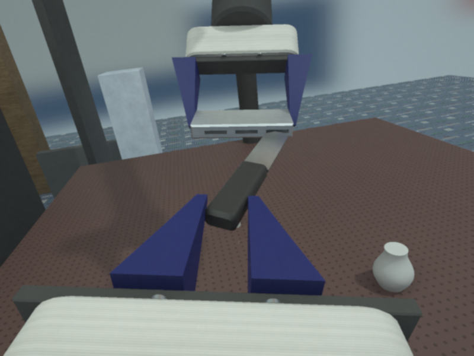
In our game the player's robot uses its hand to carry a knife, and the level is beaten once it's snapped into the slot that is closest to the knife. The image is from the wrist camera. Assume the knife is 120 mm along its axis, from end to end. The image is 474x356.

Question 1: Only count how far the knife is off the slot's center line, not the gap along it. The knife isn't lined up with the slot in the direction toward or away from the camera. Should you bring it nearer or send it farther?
Farther

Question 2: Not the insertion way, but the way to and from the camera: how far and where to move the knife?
3.4 mm farther from the camera

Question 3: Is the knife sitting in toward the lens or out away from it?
in

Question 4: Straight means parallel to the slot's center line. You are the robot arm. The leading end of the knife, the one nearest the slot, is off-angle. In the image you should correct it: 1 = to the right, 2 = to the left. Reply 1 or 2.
2

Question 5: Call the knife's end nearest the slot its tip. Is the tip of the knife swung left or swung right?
It's swung right.

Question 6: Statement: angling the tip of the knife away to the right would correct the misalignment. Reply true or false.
false
